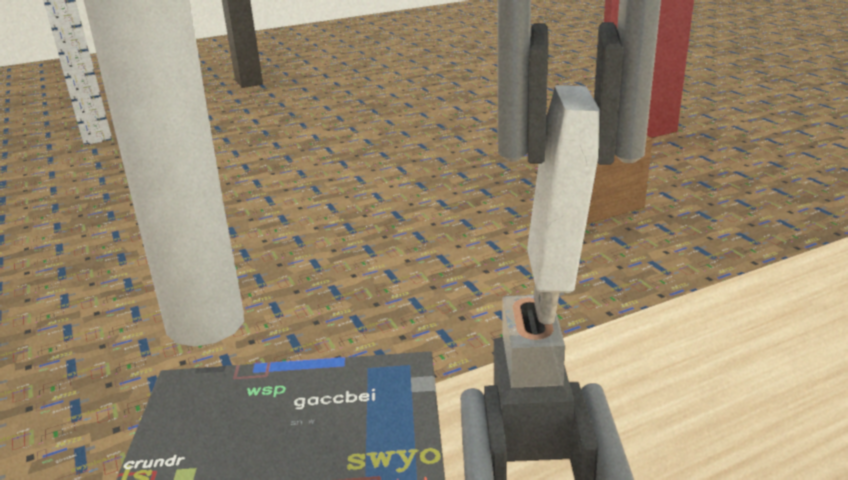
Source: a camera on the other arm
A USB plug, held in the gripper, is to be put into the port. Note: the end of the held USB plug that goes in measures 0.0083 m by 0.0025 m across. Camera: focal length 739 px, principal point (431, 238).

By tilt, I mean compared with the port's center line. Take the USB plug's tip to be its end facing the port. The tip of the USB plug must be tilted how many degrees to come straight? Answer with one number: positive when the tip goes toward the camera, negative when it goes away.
+2°
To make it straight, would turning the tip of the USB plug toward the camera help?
Yes
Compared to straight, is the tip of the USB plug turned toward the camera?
No
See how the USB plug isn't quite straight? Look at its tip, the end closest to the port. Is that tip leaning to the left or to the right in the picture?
Left
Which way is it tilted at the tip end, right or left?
left
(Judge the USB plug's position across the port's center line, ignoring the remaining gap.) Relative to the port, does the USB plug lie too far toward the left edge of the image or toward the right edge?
It lies too far toward the right edge.
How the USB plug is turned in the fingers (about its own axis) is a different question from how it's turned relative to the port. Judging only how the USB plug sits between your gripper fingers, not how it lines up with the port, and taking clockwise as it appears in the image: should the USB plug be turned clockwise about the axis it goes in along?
Yes
